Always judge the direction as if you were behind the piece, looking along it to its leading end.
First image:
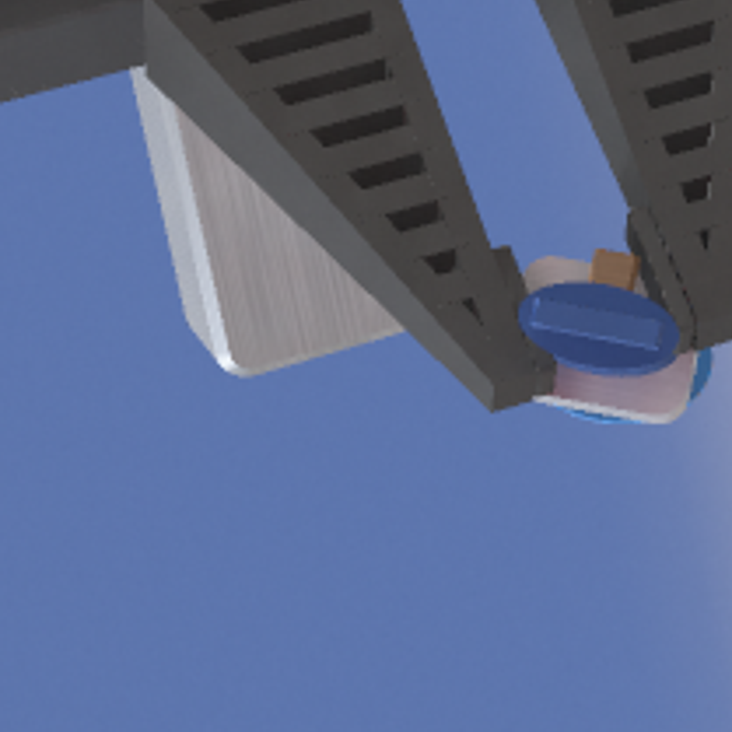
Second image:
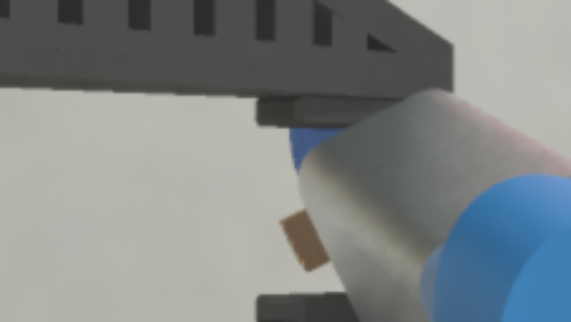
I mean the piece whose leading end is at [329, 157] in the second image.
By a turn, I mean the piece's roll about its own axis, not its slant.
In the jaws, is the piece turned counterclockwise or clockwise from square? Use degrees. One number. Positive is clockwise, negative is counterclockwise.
-28

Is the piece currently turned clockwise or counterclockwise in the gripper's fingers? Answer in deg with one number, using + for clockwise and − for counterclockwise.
-28
